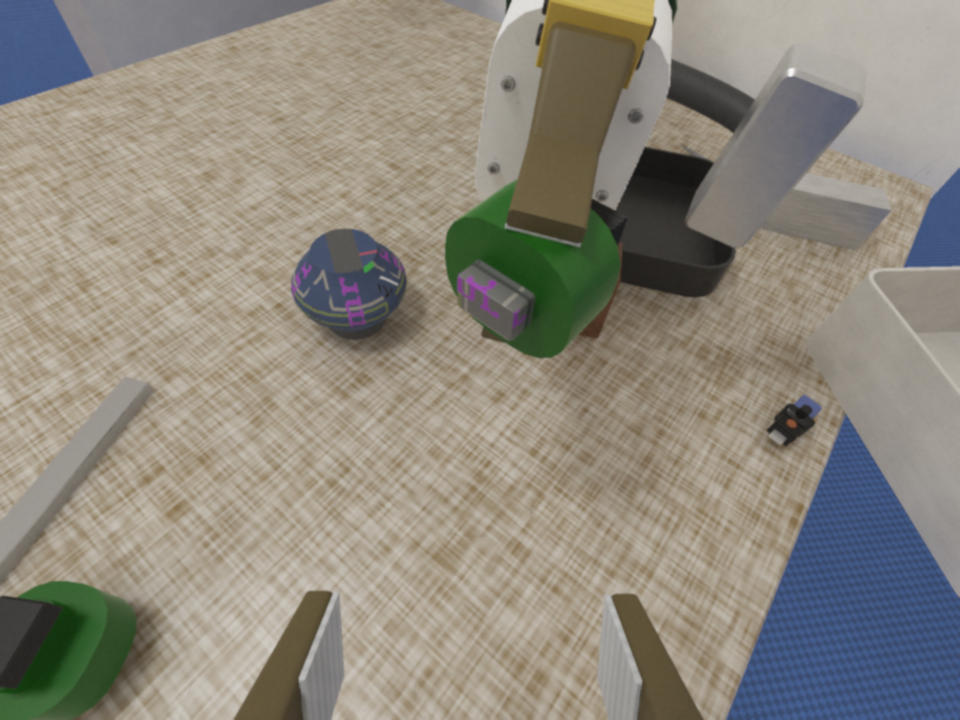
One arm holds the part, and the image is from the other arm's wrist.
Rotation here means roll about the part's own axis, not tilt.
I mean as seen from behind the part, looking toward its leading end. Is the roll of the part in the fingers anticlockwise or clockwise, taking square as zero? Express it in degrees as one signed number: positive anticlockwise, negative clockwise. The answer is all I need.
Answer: -7
